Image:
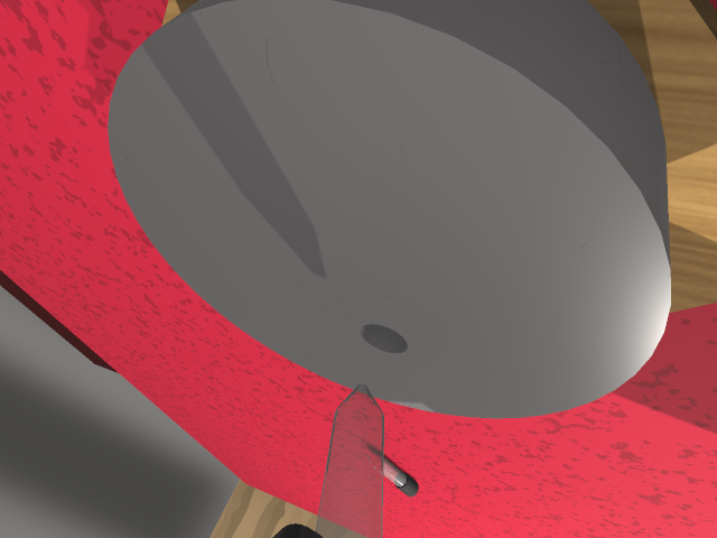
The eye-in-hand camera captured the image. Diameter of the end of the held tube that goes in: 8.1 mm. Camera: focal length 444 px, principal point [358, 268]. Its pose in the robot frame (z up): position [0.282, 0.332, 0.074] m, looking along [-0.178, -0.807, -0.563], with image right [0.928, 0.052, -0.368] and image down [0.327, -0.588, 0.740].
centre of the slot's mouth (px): [383, 339]
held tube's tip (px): [362, 388]
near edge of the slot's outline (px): [388, 327]
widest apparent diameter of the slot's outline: 50 px
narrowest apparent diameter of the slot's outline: 23 px
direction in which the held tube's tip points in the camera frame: [0.07, -0.42, 0.91]

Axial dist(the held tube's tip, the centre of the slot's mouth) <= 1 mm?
no

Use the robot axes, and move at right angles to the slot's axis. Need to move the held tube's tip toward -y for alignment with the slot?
no

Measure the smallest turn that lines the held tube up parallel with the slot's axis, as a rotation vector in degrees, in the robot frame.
[29, -14, 0]

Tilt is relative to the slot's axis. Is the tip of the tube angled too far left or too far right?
Too far left

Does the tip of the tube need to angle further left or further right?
Further right

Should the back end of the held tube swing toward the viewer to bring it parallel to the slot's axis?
no

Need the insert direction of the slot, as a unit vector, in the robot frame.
[0.00, 0.00, -1.00]
